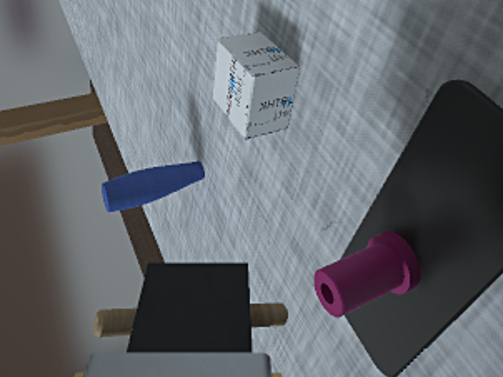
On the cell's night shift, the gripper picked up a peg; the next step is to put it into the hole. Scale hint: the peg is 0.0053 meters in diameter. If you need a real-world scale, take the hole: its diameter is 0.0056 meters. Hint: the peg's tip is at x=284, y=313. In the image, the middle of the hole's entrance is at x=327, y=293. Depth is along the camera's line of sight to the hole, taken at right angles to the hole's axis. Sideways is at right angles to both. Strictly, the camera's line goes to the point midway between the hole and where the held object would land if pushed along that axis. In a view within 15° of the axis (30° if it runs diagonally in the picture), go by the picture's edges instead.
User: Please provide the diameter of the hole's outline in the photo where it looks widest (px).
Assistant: 23
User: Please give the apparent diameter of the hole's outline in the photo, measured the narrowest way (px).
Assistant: 10
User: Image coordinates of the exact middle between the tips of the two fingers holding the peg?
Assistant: x=199, y=303
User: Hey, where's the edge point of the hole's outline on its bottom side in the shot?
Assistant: x=332, y=304
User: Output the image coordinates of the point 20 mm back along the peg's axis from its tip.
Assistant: x=216, y=317
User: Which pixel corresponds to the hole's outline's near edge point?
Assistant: x=331, y=291
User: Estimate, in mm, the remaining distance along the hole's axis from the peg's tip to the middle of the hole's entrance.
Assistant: 14.1 mm
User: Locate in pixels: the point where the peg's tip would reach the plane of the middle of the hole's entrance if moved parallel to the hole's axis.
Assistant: x=326, y=293
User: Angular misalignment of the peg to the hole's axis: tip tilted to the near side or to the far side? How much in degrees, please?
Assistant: 13 degrees to the far side
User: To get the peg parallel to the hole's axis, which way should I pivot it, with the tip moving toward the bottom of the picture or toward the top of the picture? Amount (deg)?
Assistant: 16 degrees up
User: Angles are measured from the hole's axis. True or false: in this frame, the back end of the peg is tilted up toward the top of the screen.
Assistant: True
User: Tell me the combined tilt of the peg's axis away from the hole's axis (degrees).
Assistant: 21
